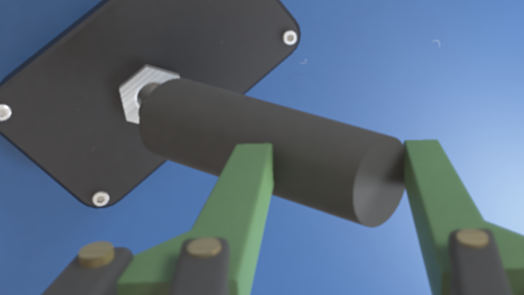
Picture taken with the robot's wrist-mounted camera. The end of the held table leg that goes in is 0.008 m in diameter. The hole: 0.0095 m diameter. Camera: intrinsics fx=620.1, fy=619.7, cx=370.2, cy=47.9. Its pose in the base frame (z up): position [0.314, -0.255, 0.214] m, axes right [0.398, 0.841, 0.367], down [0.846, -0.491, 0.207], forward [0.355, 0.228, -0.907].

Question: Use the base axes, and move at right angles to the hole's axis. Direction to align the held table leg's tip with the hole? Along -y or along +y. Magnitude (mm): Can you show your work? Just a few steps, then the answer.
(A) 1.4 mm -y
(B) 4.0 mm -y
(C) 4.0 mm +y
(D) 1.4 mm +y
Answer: Move right ≈ 1.5 mm, along [0.36, 0.93, 0.00]
Move farther from the camera ≈ 0.1 mm, along [0.93, -0.36, 0.00]
y: 1.5 × 0.93 + 0.1 × -0.36 = 1.4 mm
So: D
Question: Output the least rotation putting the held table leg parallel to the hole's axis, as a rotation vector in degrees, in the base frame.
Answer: [28, -12, 0]
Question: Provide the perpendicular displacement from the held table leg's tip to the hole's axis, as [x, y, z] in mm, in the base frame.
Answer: [0.6, 1.4, 0.0]
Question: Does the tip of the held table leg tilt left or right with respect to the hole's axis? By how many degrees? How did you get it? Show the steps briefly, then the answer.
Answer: Tip at [149, 110]
50 mm back along its center line: [270, 147]
If it were straight, that would be at [160, 179]
The difference has a component of 116.3 px right
At about 4.55 px/mm, that's 116.3 / 4.55 = 25.6 mm
Its tail end leans asin(25.6 / 50) = 31° that way, so its tip points left
So: 31° left
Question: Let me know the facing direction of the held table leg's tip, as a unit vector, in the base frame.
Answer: [-0.20, -0.47, -0.86]
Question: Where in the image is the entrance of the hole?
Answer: [153, 98]
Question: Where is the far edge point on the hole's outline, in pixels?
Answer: [155, 113]
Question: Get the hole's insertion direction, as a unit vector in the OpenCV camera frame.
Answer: [-0.37, -0.21, 0.91]
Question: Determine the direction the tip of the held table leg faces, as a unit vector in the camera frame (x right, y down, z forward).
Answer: [-0.79, -0.12, 0.60]
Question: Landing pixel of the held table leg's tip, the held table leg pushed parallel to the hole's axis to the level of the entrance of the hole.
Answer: [148, 99]
